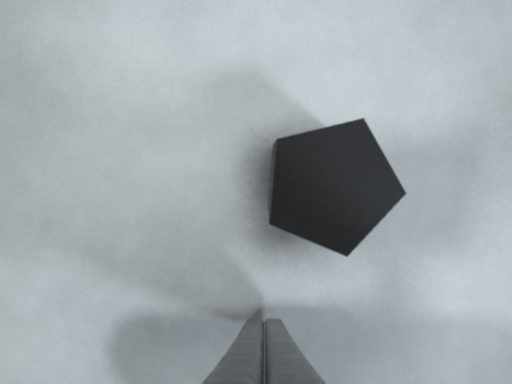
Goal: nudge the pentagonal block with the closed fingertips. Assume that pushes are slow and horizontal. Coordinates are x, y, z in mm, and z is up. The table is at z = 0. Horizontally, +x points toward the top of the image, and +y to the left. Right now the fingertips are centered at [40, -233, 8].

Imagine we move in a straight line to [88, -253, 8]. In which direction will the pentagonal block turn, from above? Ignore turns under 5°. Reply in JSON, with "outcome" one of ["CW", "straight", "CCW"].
{"outcome": "CCW"}

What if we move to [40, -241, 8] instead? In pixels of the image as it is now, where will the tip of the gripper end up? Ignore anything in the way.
[283, 331]

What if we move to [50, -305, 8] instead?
[464, 306]

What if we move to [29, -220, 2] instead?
[230, 348]
